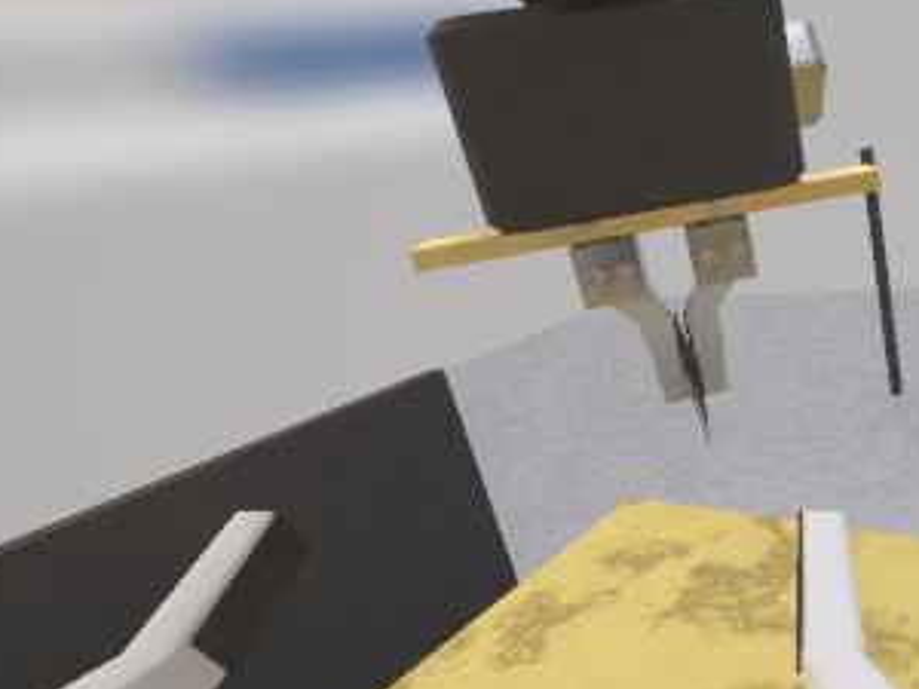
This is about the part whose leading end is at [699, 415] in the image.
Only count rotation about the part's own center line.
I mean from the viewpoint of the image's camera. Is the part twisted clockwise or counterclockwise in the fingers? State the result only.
Counterclockwise
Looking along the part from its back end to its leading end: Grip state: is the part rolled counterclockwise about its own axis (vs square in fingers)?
No
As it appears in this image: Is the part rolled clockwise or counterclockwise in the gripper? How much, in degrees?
8° counterclockwise
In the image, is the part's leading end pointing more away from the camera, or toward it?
Toward
